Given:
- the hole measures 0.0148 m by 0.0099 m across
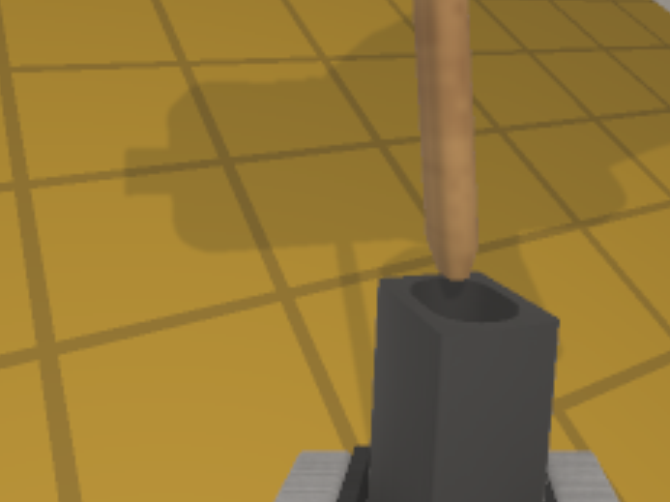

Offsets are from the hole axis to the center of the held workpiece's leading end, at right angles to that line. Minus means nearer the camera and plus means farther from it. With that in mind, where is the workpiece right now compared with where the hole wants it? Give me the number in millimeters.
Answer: +5.7 mm
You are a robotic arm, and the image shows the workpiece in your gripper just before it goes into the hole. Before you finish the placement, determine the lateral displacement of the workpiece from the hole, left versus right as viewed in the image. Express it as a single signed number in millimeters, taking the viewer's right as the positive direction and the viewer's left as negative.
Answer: -1.3 mm
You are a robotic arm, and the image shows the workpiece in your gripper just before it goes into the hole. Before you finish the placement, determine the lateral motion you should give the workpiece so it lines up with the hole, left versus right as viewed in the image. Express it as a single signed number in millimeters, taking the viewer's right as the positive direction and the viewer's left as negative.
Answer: +1.3 mm
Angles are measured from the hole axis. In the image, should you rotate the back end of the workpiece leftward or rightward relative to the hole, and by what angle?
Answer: Rightward, 6°
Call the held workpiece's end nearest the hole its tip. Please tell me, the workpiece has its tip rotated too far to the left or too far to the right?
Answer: Too far to the right.
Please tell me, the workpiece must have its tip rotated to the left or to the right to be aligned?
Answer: To the left.
